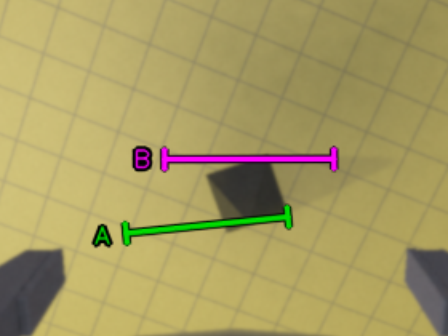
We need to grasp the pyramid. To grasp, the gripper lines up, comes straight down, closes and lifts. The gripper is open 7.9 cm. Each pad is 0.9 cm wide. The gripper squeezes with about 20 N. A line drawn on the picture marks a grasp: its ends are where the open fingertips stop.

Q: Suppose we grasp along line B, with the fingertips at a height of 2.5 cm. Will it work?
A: No
